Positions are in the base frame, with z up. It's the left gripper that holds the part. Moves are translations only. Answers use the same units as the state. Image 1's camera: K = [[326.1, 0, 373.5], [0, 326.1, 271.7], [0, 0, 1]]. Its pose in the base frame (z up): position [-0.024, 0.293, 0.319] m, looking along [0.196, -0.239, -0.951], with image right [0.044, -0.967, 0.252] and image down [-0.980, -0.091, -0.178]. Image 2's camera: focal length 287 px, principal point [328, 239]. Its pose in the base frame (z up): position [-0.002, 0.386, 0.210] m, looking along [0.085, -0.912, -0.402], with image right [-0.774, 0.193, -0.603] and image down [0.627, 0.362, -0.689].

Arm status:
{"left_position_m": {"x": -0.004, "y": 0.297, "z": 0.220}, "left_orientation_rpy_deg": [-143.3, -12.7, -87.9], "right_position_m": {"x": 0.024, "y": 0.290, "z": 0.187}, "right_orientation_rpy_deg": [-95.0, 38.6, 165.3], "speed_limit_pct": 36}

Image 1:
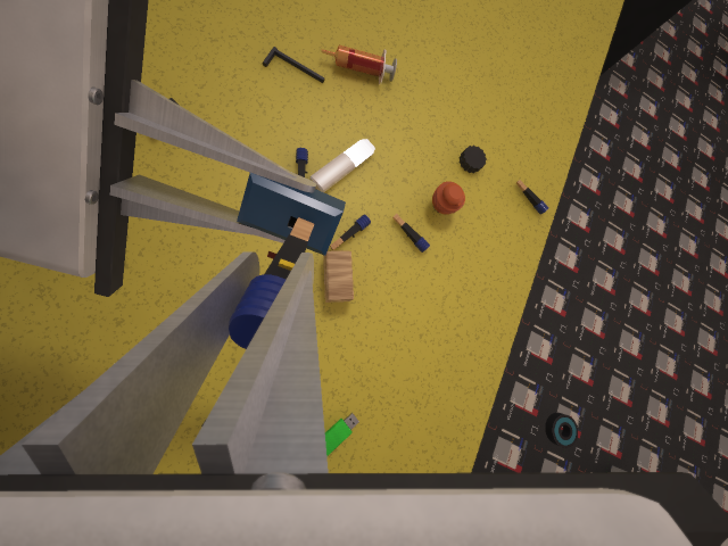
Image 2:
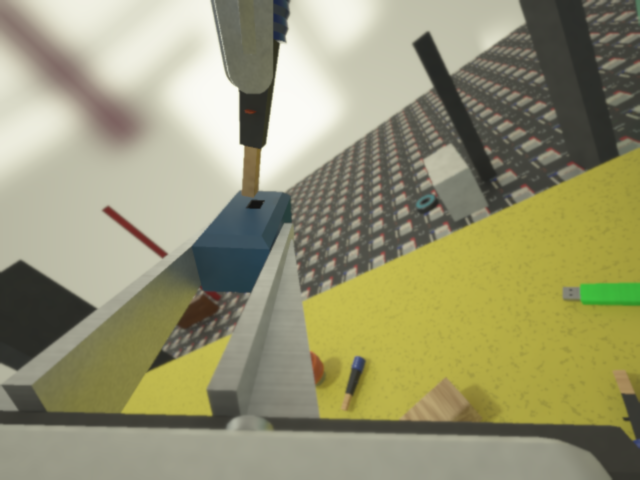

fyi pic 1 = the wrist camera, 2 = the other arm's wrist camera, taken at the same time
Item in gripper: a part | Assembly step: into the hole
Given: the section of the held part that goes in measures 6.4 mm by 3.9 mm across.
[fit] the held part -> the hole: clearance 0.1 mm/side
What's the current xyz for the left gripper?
{"x": -0.004, "y": 0.297, "z": 0.220}

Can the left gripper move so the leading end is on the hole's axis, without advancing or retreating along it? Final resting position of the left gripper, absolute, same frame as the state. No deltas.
{"x": -0.005, "y": 0.300, "z": 0.219}
